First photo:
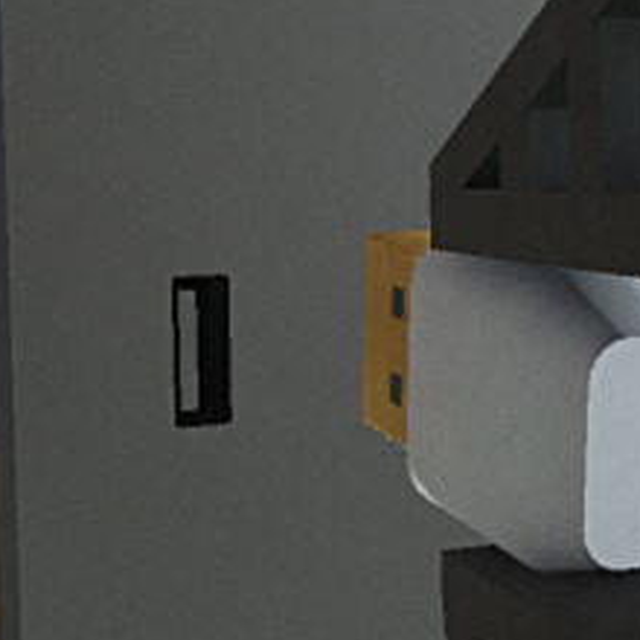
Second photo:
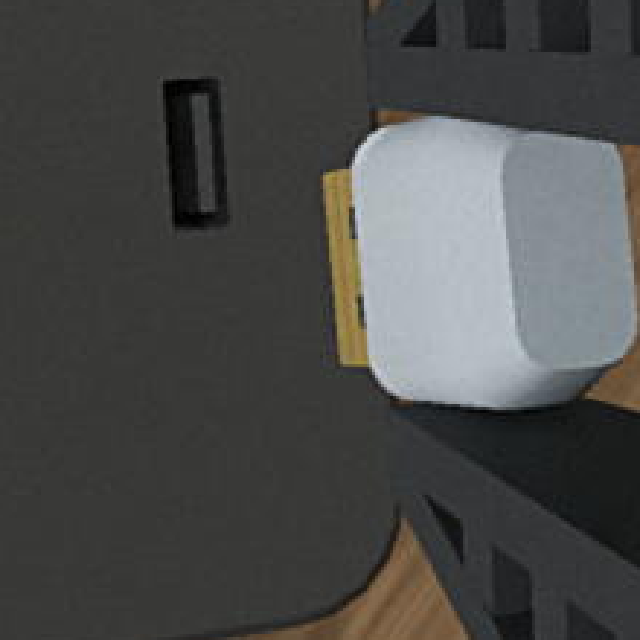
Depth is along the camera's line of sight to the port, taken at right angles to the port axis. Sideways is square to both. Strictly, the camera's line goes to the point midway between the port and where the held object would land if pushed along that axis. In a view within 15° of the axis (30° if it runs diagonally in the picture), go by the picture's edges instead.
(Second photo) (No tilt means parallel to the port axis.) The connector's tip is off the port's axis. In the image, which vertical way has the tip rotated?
Down

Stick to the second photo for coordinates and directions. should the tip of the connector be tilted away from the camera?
no

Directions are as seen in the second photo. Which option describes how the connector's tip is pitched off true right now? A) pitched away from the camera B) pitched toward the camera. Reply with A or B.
A

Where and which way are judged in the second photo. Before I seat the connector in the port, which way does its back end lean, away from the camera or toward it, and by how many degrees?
Toward the camera, by 2 degrees.

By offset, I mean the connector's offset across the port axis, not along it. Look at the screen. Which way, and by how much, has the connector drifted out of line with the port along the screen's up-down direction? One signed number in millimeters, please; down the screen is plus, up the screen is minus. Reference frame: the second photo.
+6.9 mm

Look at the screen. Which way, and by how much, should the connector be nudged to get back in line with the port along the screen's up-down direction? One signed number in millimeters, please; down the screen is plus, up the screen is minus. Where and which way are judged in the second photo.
-6.9 mm
